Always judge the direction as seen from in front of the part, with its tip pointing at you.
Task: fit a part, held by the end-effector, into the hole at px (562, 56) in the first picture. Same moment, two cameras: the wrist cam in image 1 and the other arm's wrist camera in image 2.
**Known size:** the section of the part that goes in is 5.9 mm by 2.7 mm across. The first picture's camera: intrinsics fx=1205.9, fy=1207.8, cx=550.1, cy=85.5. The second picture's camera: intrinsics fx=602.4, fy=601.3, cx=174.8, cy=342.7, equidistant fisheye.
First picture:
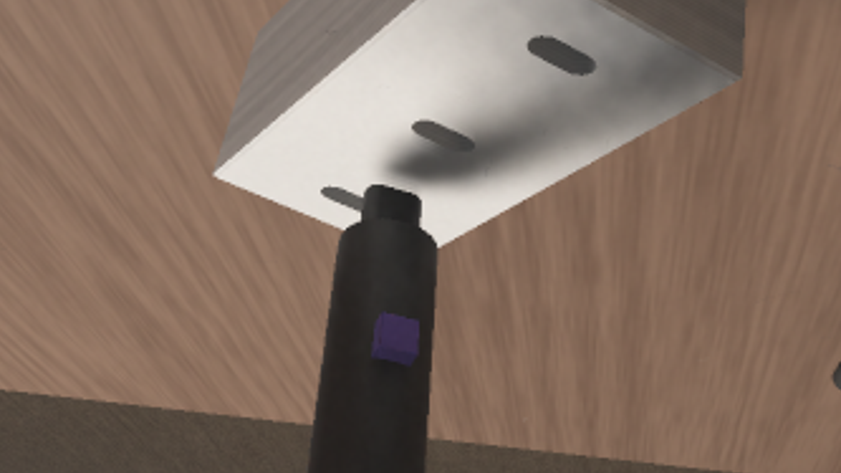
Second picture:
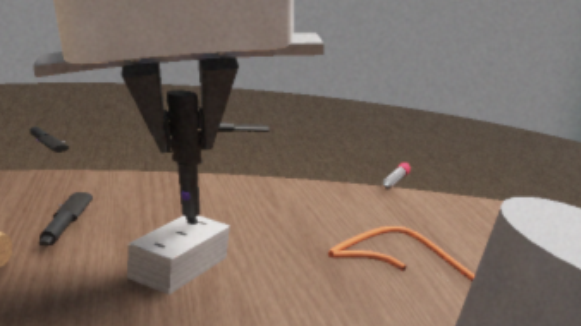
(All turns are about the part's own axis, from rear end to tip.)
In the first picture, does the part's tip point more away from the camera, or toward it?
away
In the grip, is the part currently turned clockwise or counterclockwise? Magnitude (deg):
counterclockwise, 24 deg
